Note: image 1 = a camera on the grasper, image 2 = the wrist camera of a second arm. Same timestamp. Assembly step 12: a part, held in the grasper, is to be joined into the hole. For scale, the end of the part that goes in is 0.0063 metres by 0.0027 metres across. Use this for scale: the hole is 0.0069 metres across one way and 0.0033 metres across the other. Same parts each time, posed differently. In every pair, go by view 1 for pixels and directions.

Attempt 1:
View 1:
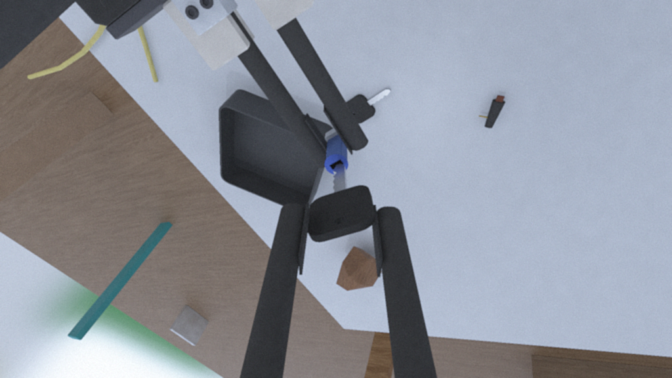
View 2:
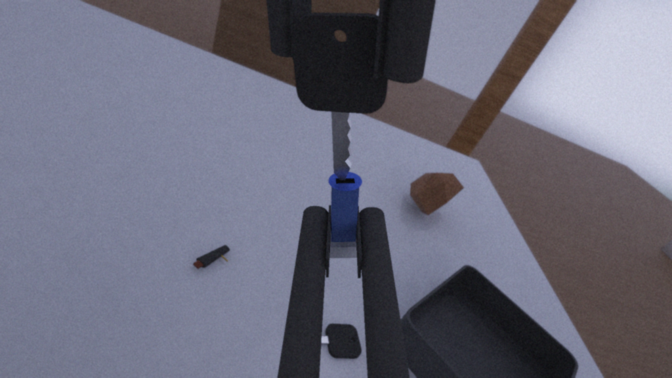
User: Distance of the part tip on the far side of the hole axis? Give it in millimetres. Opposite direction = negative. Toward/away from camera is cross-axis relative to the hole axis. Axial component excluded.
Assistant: +0.9
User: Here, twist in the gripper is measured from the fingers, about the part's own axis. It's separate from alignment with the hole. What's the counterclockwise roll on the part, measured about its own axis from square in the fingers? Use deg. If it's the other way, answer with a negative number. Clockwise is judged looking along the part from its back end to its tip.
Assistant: +21
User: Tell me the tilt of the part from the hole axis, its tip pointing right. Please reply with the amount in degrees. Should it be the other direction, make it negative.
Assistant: -1
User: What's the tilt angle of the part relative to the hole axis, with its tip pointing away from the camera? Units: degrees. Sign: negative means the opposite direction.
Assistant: +3
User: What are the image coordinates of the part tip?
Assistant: x=339, y=166
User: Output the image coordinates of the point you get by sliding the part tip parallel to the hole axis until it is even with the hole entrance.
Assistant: x=339, y=166

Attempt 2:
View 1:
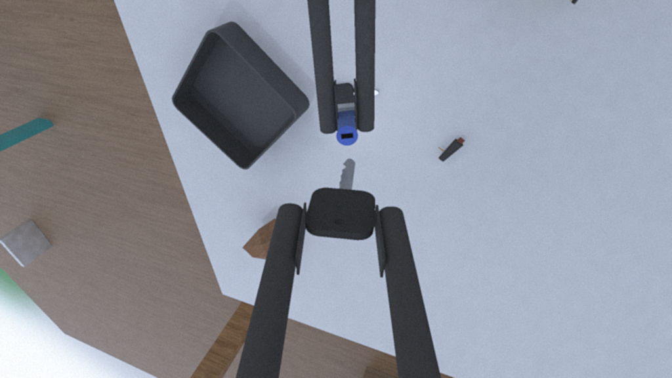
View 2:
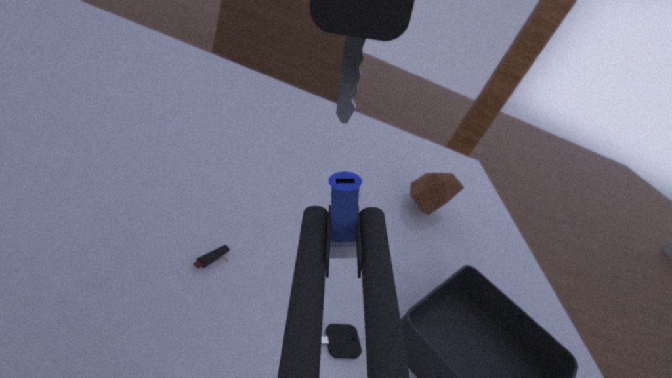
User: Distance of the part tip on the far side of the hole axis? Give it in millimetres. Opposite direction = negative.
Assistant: +3.1
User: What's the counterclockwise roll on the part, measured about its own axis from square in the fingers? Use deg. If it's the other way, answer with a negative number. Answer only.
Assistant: 0
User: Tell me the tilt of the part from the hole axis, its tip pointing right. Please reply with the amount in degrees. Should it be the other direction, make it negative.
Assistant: +6
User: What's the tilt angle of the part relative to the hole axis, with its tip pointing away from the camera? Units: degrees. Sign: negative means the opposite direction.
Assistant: -1
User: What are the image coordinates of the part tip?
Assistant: x=349, y=160
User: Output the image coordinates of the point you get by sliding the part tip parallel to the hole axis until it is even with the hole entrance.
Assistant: x=348, y=140

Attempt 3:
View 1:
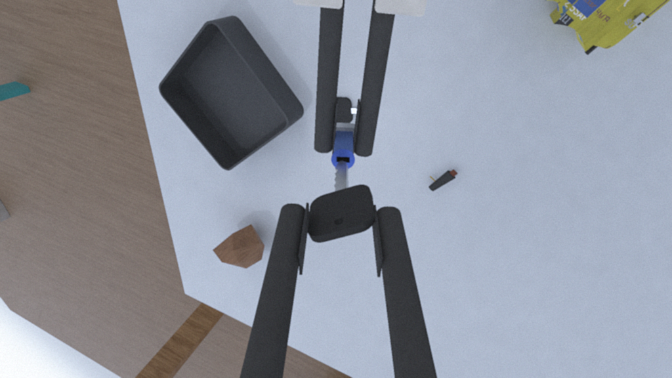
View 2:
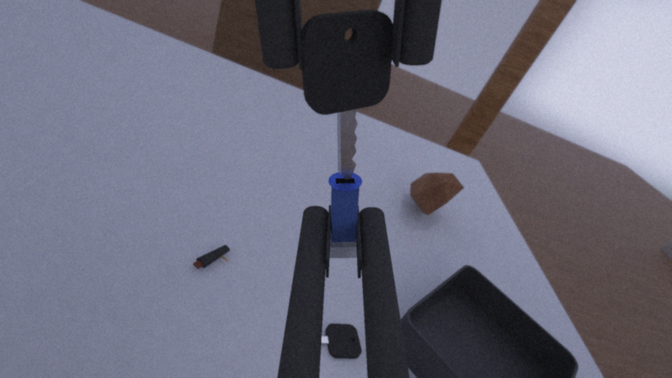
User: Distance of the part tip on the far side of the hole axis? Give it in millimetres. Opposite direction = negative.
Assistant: +2.1
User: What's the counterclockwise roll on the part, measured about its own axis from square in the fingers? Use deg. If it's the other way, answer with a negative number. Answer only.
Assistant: +21
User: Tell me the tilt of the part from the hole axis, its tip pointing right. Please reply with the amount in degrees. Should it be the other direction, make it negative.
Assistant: -2
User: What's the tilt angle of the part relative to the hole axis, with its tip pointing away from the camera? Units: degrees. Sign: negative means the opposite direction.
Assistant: 0
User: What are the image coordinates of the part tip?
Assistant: x=341, y=163
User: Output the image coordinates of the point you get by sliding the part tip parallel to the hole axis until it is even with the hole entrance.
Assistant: x=341, y=163

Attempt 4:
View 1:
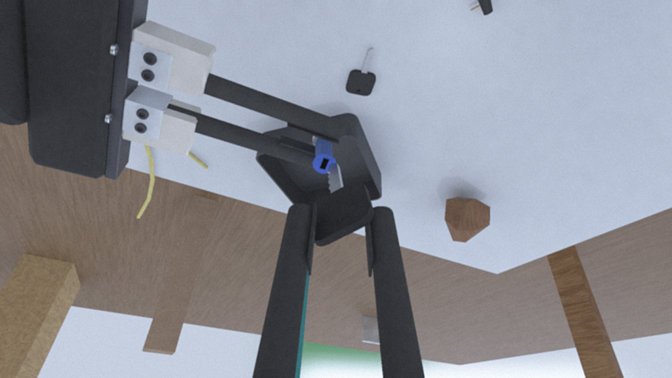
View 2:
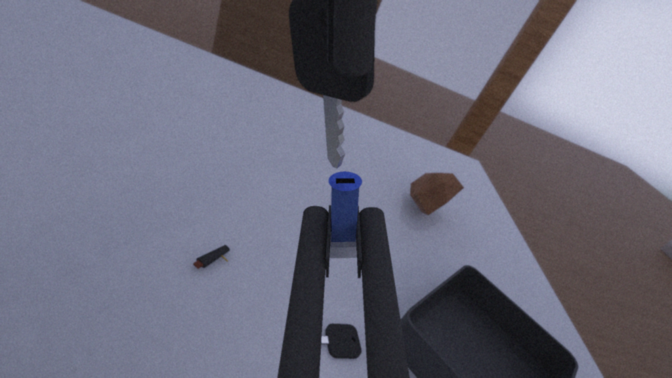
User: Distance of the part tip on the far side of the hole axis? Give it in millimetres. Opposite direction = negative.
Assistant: -1.3
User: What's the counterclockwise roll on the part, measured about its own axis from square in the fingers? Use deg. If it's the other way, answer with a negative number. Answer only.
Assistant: +32
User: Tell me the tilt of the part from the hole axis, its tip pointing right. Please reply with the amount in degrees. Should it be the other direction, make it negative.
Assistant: -1
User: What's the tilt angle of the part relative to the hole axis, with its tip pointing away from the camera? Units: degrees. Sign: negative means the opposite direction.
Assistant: +3
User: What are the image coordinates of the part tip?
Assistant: x=332, y=165
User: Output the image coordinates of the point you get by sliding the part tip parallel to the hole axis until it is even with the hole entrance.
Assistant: x=332, y=161
